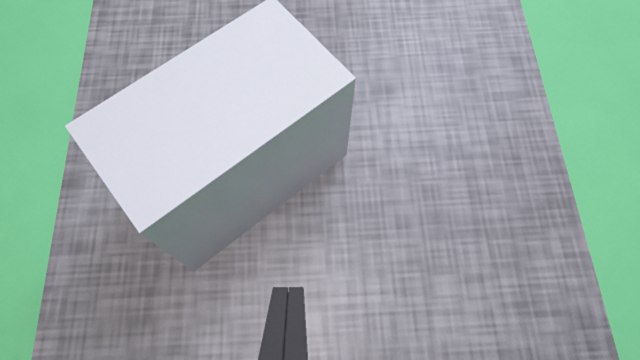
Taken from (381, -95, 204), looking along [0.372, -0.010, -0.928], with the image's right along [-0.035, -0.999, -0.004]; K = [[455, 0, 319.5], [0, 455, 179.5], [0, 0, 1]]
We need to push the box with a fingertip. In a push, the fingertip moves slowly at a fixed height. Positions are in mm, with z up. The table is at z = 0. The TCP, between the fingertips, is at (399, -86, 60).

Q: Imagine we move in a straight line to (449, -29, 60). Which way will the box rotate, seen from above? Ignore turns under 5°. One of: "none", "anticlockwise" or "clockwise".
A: clockwise

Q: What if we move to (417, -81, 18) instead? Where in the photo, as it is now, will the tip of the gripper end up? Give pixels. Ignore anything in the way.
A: (283, 267)

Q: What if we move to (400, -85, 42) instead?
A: (288, 303)

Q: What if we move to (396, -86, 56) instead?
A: (289, 311)
